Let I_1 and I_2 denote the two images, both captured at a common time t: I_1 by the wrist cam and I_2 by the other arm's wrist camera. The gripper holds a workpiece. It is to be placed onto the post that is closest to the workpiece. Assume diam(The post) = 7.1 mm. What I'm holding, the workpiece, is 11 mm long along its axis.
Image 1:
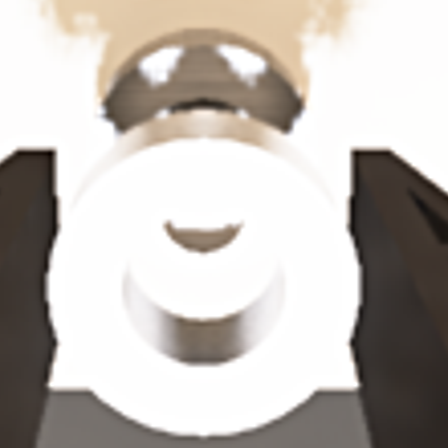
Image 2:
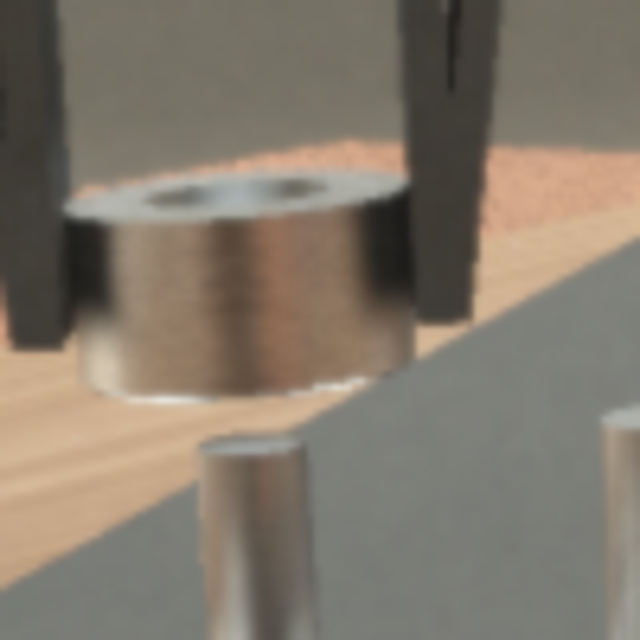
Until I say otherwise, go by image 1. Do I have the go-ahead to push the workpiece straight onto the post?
Yes. It's lined up and straight, so push it straight on.
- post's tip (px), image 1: x=203, y=213
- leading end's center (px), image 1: x=203, y=245
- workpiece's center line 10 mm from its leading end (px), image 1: x=203, y=286
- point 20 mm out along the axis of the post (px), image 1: x=203, y=294
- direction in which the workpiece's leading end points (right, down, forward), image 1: [0.00, -0.24, 0.97]
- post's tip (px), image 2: x=251, y=442
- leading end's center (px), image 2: x=246, y=367
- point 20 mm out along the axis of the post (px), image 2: x=230, y=121
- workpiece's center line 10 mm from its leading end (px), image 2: x=236, y=208
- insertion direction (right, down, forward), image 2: [0.08, 0.95, 0.30]
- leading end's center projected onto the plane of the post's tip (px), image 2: x=251, y=438
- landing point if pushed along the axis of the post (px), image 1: x=203, y=228

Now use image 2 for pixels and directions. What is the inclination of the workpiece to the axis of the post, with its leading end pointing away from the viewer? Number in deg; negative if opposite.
0.1
